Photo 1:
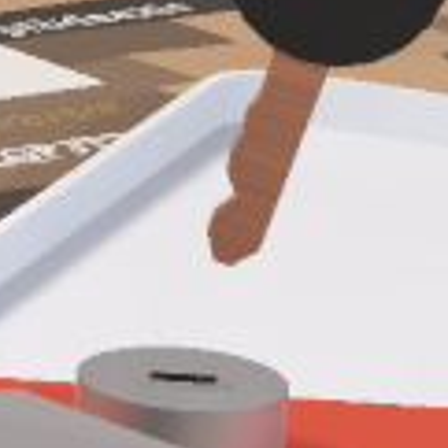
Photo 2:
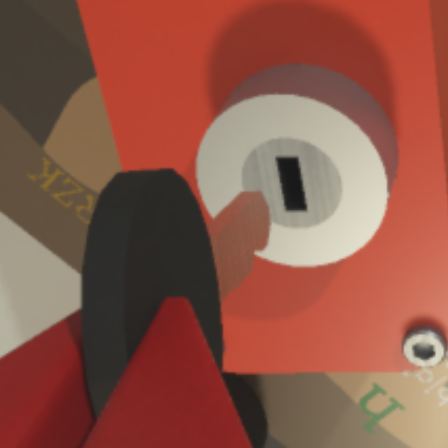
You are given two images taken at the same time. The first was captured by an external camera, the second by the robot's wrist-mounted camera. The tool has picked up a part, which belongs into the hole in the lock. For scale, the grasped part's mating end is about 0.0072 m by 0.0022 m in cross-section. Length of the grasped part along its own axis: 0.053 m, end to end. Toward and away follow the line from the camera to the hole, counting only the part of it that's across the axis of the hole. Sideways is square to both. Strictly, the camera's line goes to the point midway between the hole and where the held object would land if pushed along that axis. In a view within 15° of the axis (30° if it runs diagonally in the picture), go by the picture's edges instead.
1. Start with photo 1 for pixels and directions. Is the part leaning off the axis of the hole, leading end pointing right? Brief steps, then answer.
Leading end at (221, 260)
30 mm back along its center line: (309, 30)
If it were straight, that would be at (239, 12)
The difference has a component of 71.1 px right
At about 8.63 px/mm, that's 71.1 / 8.63 = 8.2 mm
Its back end leans asin(8.2 / 30) = 16° that way, so its leading end points left
Answer: no
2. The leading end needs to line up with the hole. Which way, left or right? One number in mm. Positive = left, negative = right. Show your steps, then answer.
Leading end at (221, 260), hole at (182, 378)
Gap along the axis ≈ 14.6 mm
Pushed straight in, it lands at (213, 380)
Its miss has a component of 30.2 px right
Scale that way ≈ 8.52 px/mm
Offset = 30.2 / 8.52 = 3.5 mm
Answer: 3.5
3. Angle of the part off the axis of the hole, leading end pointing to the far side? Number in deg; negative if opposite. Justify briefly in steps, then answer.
If it were straight, the part would be seen about 74° from end-on
It's seen about 72° from end-on
Its back end leans 74 - 72 = 2° to the near side, so its leading end points to the far side
Answer: 2
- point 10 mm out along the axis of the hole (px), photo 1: (188, 296)
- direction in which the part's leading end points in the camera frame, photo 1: [-0.32, 0.92, 0.23]
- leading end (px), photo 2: (260, 215)
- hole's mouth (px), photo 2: (291, 184)
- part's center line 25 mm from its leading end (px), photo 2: (205, 275)
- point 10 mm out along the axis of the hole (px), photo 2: (274, 222)
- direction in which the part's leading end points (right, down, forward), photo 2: [0.03, -0.32, 0.95]
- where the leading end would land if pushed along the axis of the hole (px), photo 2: (287, 159)
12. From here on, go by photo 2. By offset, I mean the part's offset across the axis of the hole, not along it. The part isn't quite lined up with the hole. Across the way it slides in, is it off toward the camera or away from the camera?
toward
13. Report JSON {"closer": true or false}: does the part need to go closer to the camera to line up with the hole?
{"closer": false}
